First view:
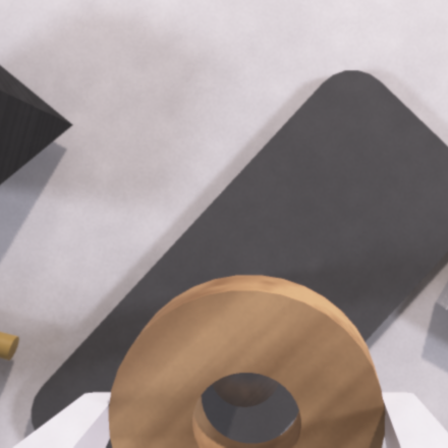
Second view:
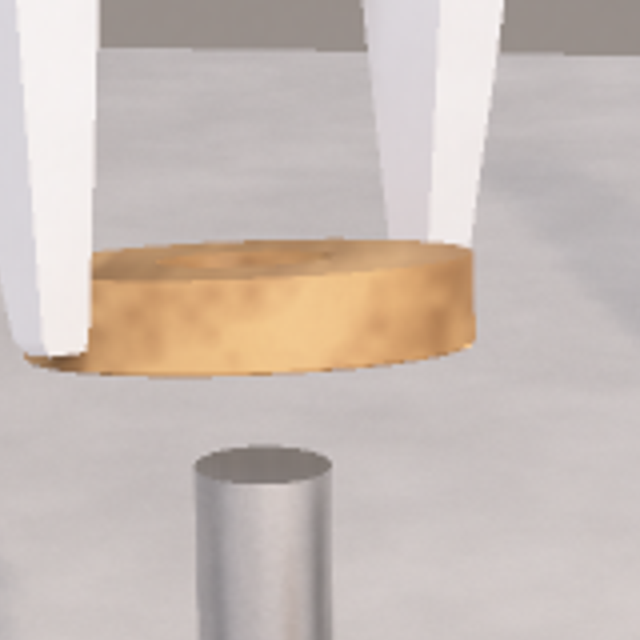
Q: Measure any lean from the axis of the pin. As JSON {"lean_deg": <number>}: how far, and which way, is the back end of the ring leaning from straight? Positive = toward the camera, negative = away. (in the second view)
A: {"lean_deg": -8}

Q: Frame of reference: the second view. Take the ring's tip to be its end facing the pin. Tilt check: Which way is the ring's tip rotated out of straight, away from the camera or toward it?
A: The tip is rotated 8° toward the camera.

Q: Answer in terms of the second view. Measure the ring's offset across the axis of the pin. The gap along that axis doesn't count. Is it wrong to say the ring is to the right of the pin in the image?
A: Yes
